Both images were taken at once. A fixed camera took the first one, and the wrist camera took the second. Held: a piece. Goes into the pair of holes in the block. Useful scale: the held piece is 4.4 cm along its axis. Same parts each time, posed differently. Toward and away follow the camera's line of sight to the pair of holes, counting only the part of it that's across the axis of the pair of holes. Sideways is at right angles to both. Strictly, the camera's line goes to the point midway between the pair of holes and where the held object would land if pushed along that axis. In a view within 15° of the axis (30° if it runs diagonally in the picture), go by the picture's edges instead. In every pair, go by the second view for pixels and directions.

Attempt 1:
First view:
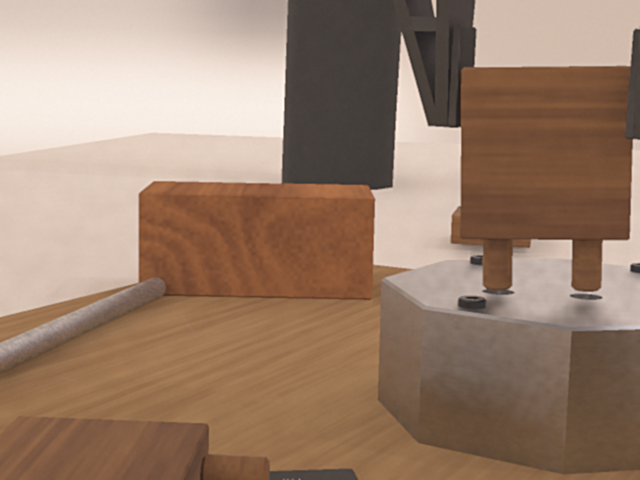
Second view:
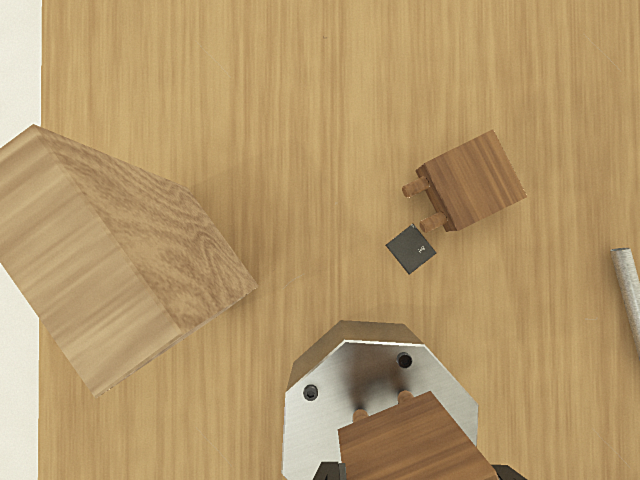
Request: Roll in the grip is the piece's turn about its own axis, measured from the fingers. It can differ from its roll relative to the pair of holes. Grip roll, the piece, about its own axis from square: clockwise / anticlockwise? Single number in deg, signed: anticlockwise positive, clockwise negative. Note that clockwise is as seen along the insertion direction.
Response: 21.6
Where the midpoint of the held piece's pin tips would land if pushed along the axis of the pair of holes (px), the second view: x=381, y=404
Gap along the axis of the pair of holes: 1.6 mm

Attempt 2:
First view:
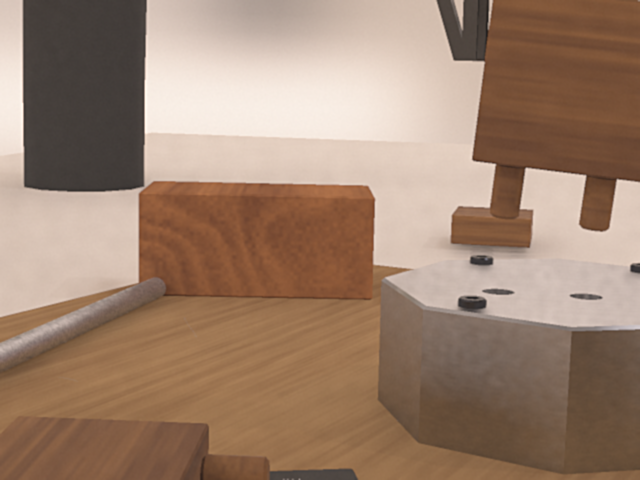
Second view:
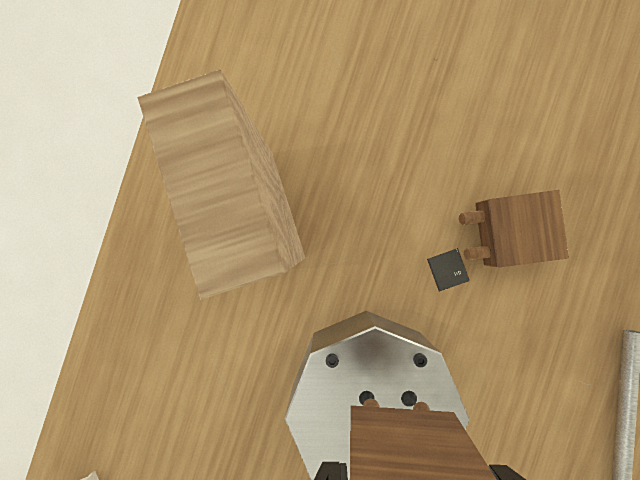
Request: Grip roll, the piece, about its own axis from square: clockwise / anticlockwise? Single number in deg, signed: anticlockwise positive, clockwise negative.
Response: -0.1
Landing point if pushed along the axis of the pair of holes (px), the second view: x=386, y=385
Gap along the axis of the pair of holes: 15.1 mm

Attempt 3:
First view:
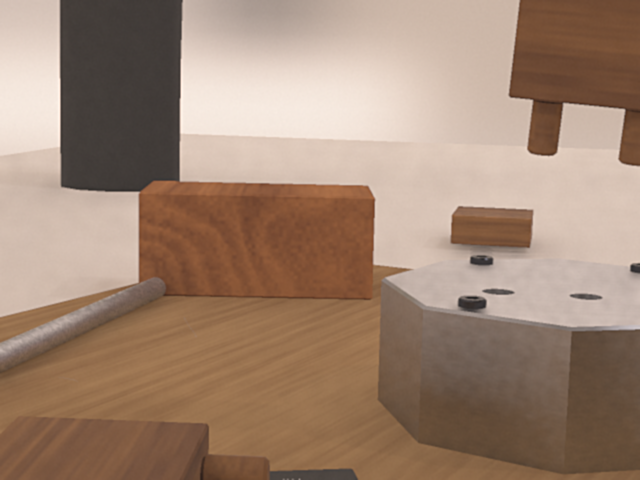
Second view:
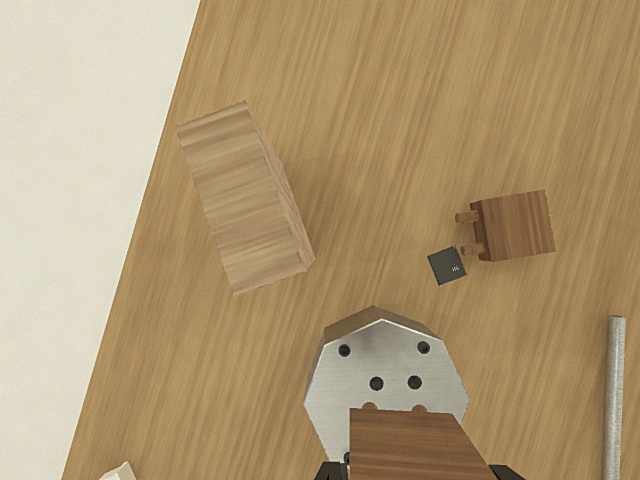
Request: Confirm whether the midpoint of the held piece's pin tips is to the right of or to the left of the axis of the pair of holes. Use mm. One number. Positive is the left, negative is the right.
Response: 5.0
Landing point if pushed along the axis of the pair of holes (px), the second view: x=379, y=373
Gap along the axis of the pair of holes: 27.8 mm

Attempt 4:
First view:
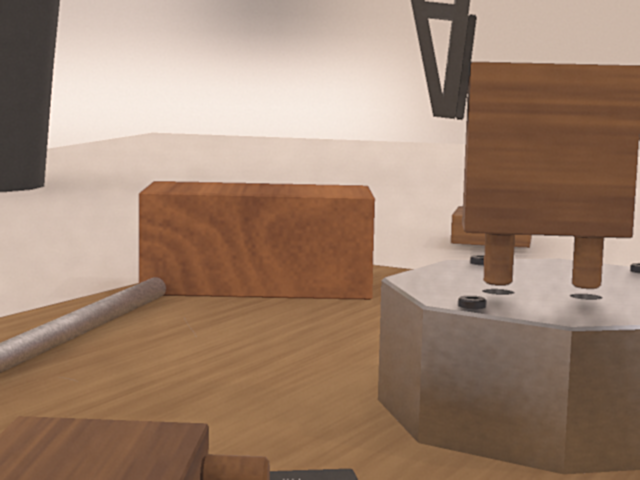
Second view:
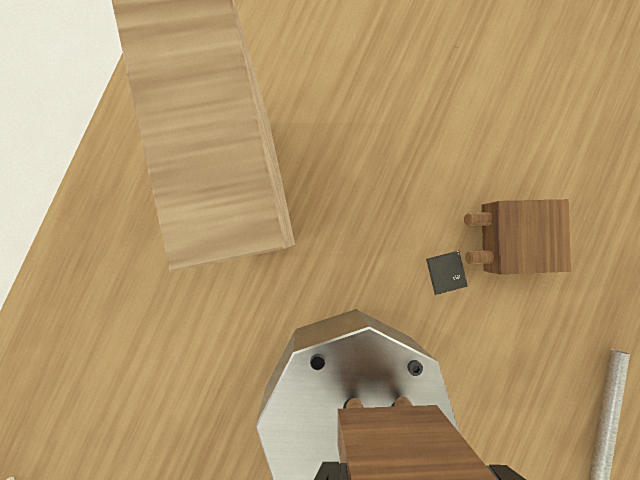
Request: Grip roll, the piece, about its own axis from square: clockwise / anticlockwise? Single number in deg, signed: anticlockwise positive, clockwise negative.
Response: 0.0
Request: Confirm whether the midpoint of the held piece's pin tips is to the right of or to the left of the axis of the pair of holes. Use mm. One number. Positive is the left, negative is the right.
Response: -1.5
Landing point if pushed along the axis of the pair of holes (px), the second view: x=376, y=400
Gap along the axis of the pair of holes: 2.3 mm

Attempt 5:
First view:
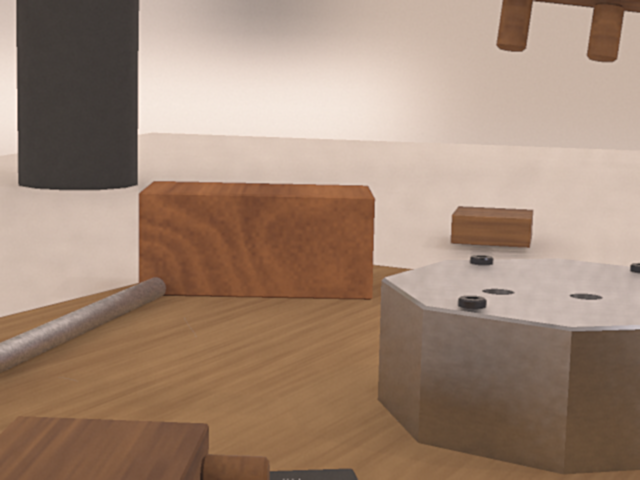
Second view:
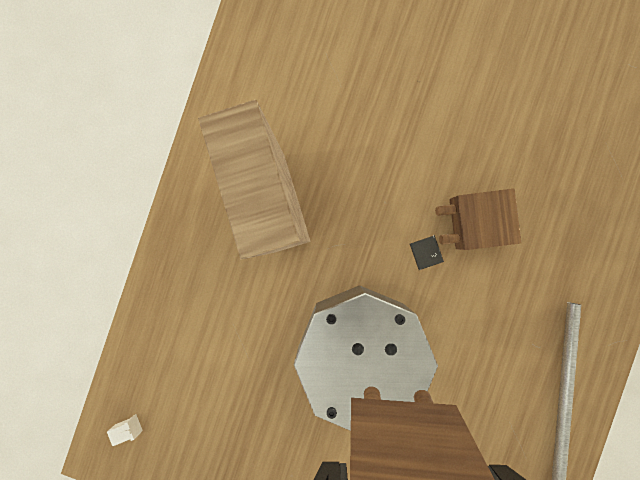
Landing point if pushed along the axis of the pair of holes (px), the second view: x=374, y=344
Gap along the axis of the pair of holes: 47.4 mm

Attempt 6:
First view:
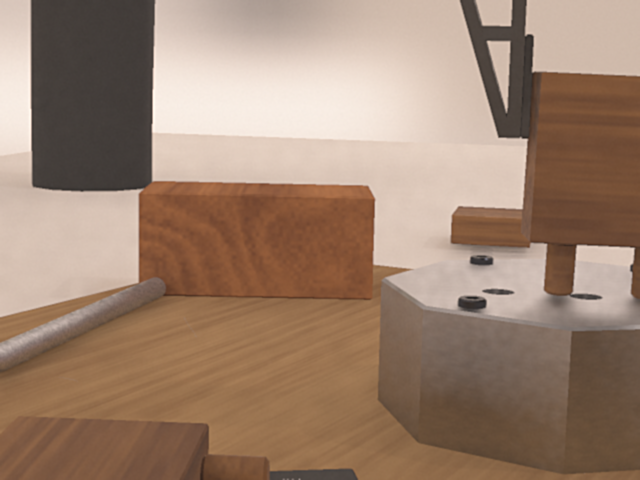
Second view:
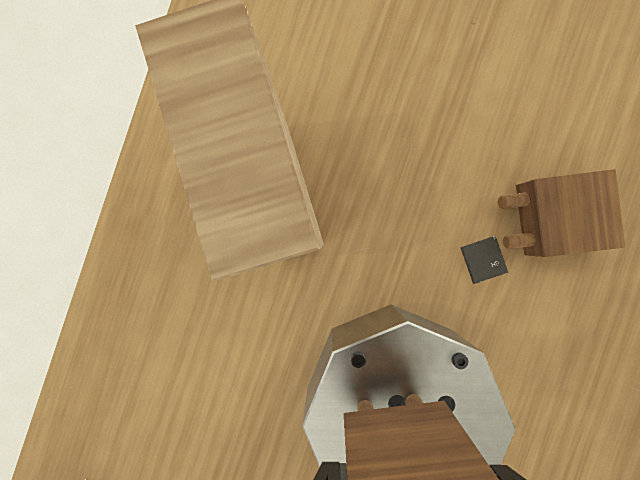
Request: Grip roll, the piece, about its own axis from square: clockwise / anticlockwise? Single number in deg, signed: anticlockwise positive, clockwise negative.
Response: 8.6
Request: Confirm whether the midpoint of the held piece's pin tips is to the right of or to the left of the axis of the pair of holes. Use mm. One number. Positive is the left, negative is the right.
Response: 10.5
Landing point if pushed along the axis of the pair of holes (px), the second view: x=388, y=403
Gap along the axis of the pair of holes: 0.4 mm
